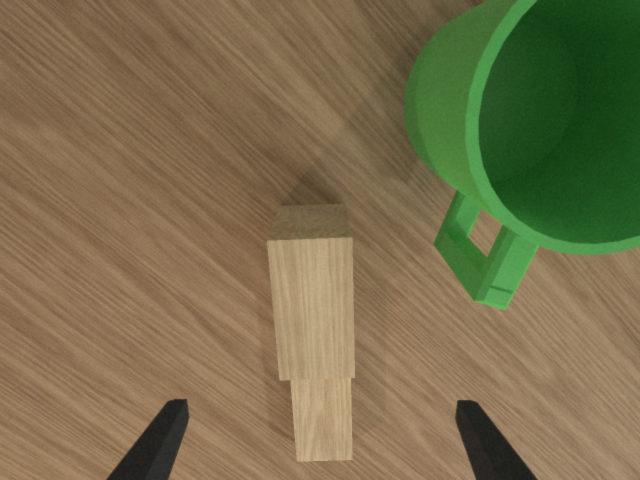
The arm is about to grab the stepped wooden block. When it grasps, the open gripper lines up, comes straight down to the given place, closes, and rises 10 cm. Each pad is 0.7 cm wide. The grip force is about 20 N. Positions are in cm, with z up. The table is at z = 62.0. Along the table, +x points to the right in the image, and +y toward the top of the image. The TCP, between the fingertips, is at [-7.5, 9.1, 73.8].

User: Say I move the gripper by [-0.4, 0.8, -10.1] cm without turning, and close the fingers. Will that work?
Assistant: Yes
